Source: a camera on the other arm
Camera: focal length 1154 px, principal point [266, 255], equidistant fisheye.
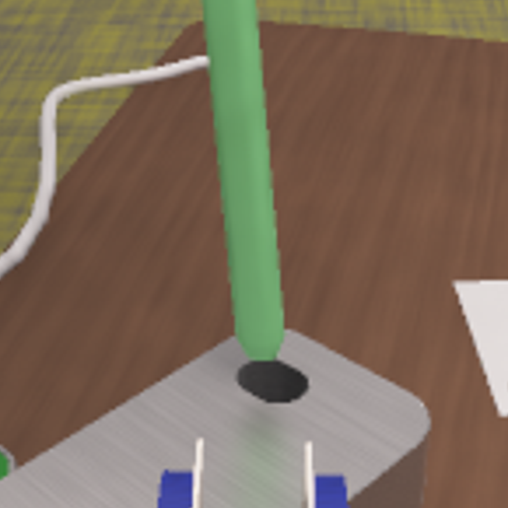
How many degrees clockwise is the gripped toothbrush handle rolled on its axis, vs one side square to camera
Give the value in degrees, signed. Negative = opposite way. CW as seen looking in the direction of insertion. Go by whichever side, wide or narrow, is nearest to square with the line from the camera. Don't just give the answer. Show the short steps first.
Across its bottom, its midline runs from [248, 355] to [276, 357]
Square to the camera, that would run from [247, 357] to [277, 354]
So it's rolled about 24° clockwise
Final answer: 24
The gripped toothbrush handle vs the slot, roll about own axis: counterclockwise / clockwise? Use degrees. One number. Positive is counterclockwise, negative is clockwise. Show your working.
Across its bottom, its midline runs from [248, 355] to [276, 357]
Matched to the slot, that would run from [251, 352] to [273, 360]
So it's rolled about 23° counterclockwise
Final answer: 23
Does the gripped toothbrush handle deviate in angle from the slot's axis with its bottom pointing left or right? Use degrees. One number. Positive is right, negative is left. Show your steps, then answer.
Bottom at [262, 356]
50 mm back along its center line: [235, 74]
If it were straight, that would be at [255, 93]
The difference has a component of 20.6 px left
At about 6.41 px/mm, that's 20.6 / 6.41 = 3.2 mm
Its top leans asin(3.2 / 50) = 4° that way, so its bottom points right
Final answer: 4
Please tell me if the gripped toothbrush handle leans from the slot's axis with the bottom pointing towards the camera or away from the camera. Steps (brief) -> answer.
If it were straight, the gripped toothbrush handle would be seen about 52° from end-on
It's seen about 64° from end-on
Its top leans 64 - 52 = 12° away from the camera, so its bottom points towards the camera
Final answer: towards
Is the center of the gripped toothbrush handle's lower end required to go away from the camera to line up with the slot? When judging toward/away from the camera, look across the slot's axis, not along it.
yes
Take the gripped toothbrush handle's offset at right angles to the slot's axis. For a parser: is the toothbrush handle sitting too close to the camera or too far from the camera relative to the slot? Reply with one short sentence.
It is too close to the camera.
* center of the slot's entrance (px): [272, 380]
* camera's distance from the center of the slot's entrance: 20.7 cm
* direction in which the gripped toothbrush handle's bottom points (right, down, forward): [0.08, 0.93, 0.35]
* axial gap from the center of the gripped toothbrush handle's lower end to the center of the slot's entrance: 6.7 mm
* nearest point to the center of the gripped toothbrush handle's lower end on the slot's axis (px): [272, 350]
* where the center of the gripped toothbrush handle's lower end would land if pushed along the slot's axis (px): [263, 386]
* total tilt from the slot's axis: 12°
